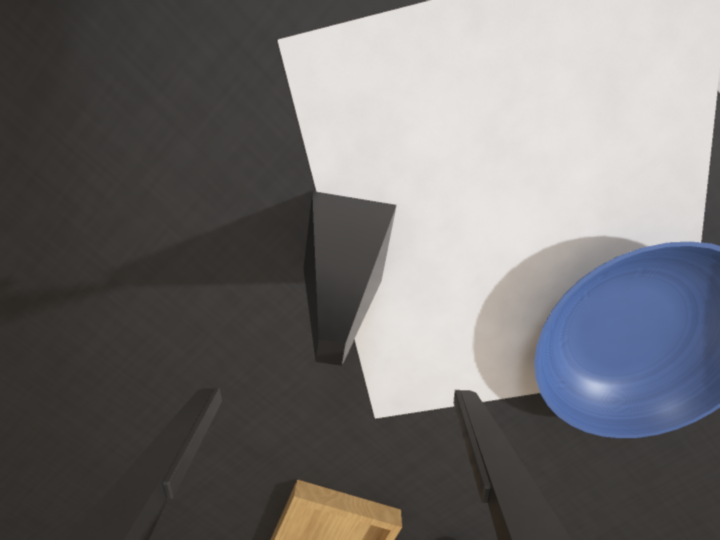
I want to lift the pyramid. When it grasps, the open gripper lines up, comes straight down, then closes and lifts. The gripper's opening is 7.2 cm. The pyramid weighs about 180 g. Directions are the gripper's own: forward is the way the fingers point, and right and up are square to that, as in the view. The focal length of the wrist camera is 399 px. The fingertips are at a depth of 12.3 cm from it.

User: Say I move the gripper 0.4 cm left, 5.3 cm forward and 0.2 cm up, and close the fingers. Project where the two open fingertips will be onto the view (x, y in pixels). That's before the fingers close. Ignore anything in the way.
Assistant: (253, 308) and (420, 309)

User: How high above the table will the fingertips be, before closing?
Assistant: 12.0 cm

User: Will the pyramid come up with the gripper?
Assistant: Yes

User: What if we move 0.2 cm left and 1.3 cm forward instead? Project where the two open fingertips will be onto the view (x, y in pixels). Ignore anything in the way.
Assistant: (228, 369) and (440, 370)

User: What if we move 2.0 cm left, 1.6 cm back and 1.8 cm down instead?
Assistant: (143, 477) and (388, 480)
